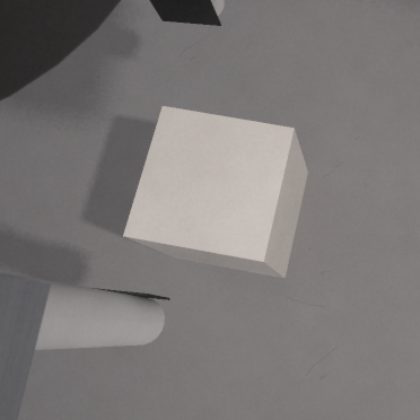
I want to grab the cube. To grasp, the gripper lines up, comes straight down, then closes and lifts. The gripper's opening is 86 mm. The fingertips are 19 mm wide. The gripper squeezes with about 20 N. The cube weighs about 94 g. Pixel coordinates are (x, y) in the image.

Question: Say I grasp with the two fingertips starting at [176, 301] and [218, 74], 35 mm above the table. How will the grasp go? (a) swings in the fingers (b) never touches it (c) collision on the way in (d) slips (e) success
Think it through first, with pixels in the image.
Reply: Way in: clear.
The fingers overlap it by 12 mm from their tips.
Width at the pads: 48 mm
Once gripped, the pads press on it about 5° from head-on.
Weight: about 94 g
Center of mass: [229, 199], 9 mm horizontally from the middle of where it's gripped
The pads can hold that.
Answer: e
